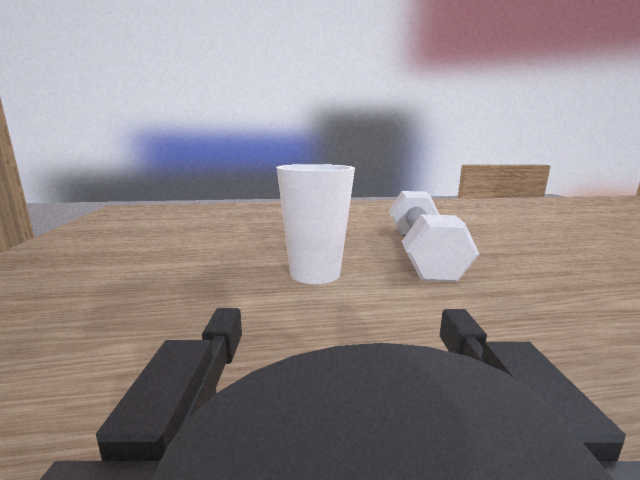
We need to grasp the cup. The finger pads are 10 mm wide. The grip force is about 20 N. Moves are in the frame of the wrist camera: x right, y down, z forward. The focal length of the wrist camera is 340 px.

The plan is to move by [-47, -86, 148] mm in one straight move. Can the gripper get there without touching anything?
No.

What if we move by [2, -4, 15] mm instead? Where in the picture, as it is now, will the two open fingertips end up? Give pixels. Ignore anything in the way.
[253, 304] and [432, 305]
